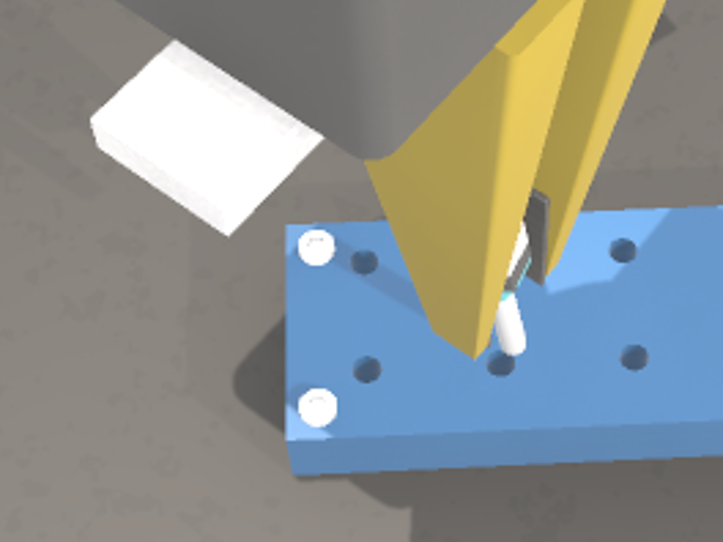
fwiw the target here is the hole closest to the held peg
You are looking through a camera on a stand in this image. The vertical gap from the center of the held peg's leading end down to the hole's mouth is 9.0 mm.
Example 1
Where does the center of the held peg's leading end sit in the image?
[513, 342]
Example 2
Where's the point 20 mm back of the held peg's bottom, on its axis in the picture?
[502, 301]
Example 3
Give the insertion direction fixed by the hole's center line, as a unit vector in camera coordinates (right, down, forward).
[0.00, 0.53, 0.85]
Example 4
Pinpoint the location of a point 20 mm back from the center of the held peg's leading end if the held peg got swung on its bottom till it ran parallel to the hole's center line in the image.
[515, 283]
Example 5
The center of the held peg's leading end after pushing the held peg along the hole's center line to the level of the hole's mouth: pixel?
[512, 367]
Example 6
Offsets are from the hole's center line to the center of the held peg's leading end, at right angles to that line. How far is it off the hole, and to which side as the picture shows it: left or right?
2 mm to the right
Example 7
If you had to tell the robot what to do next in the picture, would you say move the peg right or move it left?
I'd say move it left.
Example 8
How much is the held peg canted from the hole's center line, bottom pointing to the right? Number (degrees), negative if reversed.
5.8
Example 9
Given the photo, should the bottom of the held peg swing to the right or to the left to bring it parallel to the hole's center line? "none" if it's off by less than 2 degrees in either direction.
Left
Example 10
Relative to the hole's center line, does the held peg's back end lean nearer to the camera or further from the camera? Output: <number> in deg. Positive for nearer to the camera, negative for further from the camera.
9.0
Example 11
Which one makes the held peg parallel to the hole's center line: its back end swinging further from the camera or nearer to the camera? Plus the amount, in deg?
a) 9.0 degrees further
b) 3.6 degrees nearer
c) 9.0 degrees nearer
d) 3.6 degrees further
a
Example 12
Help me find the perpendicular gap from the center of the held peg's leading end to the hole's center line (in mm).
2 mm
